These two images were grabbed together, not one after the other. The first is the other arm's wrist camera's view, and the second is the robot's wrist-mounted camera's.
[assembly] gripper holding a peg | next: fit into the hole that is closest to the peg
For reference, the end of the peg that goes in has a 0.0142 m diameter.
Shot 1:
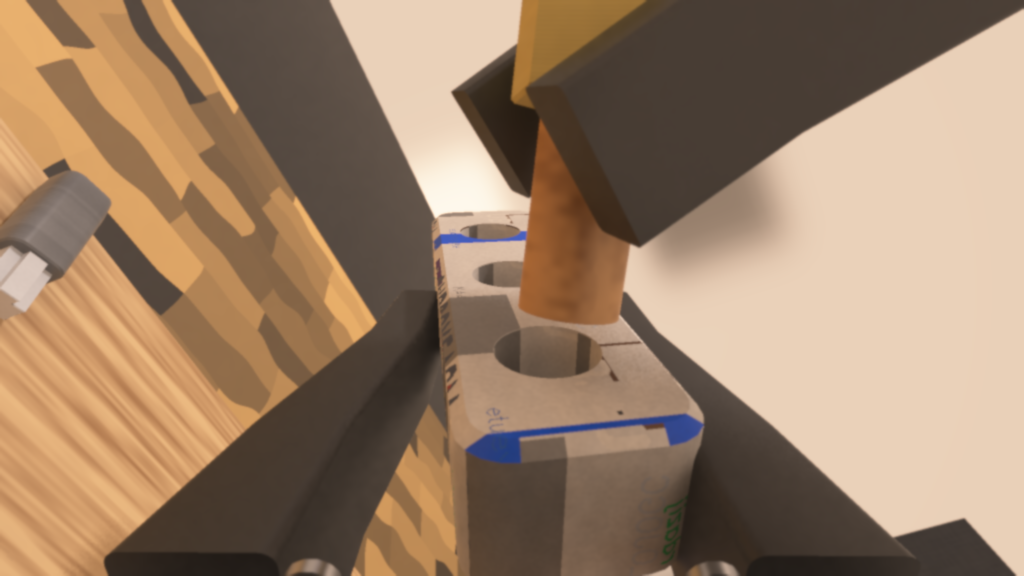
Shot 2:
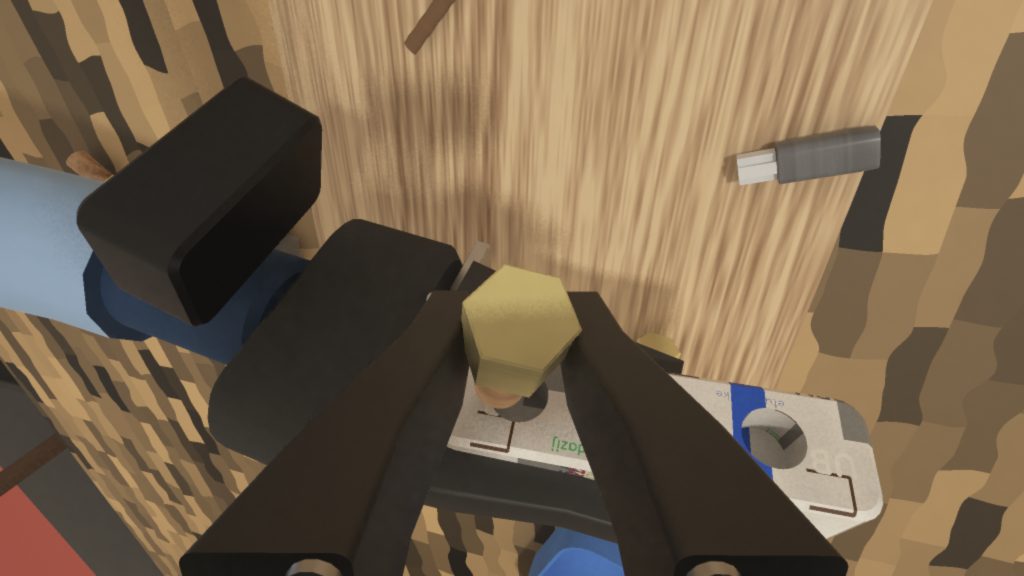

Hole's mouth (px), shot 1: (547,349)
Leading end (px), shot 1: (568,311)
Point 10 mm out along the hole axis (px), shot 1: (549,289)
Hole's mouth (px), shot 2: (519,394)
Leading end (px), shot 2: (499,382)
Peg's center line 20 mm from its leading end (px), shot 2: (508,358)
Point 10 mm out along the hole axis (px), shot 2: (518,378)
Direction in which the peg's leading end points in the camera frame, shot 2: [-0.13, 0.44, 0.89]
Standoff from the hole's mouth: 8.5 mm
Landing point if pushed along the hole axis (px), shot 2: (501,396)
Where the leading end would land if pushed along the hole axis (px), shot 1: (565,364)

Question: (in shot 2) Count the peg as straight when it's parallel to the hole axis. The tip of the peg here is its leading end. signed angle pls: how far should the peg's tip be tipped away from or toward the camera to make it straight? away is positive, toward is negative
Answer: -11°

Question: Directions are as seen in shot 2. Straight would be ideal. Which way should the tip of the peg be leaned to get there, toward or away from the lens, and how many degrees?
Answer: Toward the lens, 11°

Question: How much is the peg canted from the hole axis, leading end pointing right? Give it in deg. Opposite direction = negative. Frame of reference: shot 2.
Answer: -8

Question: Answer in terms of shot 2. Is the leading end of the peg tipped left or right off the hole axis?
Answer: Left

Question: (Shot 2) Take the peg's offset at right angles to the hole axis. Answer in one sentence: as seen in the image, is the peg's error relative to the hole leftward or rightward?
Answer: Its error is leftward.

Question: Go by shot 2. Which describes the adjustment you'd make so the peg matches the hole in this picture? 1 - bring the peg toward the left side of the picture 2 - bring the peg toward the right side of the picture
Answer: 2

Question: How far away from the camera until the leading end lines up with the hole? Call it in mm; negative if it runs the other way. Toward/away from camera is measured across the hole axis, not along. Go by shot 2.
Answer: 0.1
